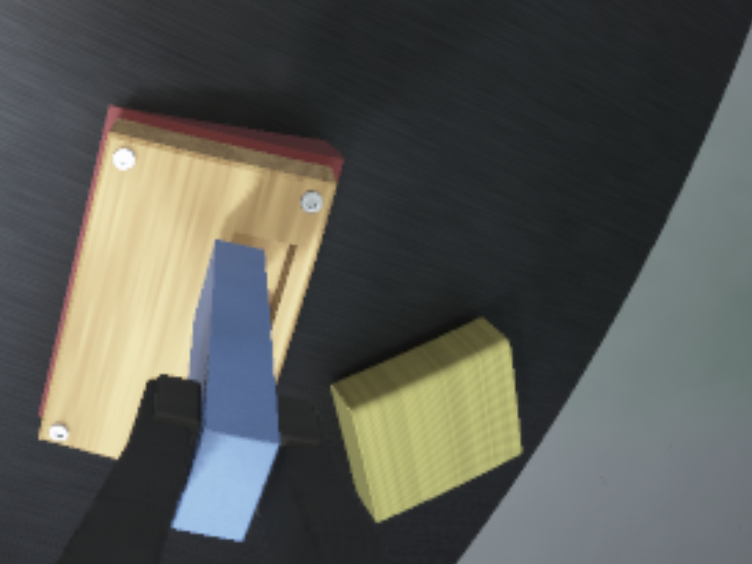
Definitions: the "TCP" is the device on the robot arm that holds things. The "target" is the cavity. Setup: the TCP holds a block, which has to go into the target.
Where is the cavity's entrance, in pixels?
(252, 284)
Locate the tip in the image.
(228, 283)
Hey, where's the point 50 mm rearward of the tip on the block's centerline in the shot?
(227, 384)
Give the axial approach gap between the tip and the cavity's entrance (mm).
6 mm
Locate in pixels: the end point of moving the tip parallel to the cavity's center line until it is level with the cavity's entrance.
(229, 274)
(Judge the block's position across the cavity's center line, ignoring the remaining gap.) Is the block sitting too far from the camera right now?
No
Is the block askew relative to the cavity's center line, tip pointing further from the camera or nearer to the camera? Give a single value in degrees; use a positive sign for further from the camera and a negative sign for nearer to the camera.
-2
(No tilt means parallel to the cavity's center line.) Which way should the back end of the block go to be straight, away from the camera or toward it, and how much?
Toward the camera, 2 degrees.
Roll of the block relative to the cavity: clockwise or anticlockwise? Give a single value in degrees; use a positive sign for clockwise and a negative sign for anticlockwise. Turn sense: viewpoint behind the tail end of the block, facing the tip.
0
